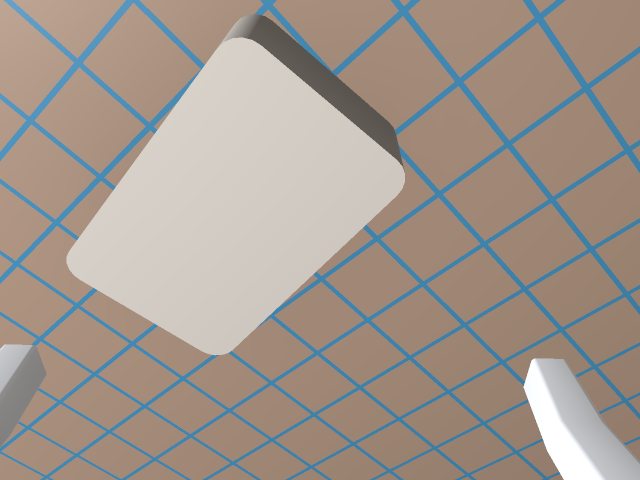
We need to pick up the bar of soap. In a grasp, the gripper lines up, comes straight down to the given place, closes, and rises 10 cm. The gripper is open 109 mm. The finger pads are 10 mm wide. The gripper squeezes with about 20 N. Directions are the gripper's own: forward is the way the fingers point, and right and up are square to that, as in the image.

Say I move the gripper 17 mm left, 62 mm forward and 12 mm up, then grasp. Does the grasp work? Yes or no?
Yes

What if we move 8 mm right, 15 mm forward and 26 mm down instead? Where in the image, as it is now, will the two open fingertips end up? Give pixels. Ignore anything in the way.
[121, 389] and [522, 400]

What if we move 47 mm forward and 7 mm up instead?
[108, 225] and [485, 234]

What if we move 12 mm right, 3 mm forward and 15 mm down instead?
[110, 397] and [560, 409]

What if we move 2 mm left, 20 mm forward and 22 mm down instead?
[88, 365] and [483, 376]
